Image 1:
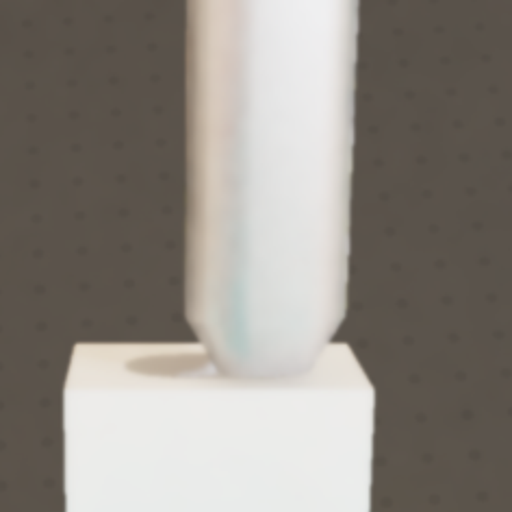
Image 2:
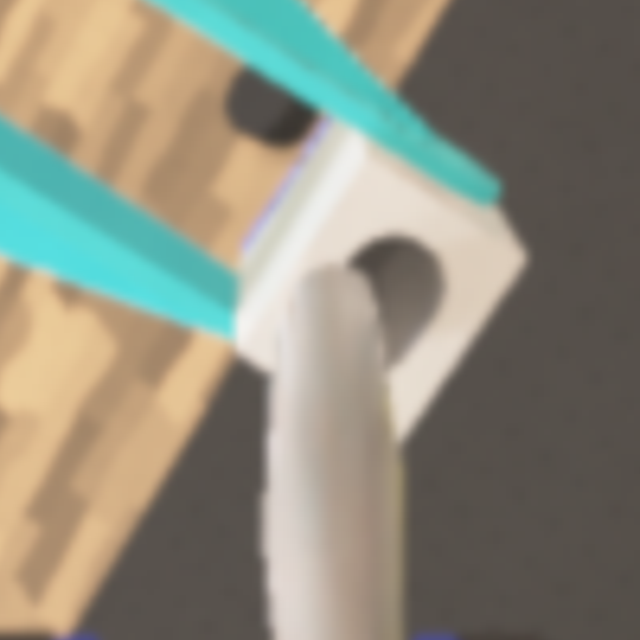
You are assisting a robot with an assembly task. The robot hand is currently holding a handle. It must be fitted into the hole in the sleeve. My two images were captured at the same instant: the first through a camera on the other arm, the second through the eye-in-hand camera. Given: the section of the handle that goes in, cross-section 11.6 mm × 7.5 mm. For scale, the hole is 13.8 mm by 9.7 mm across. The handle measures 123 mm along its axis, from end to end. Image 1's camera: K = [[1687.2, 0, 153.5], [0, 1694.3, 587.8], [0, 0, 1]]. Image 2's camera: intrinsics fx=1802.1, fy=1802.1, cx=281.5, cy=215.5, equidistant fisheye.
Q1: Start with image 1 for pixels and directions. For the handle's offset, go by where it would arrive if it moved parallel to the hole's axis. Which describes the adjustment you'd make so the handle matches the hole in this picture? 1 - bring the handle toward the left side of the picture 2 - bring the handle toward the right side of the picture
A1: 1

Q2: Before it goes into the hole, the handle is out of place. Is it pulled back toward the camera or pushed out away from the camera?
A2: Pulled back

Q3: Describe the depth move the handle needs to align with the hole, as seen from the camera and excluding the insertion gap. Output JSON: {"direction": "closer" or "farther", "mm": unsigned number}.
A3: {"direction": "farther", "mm": 3.7}
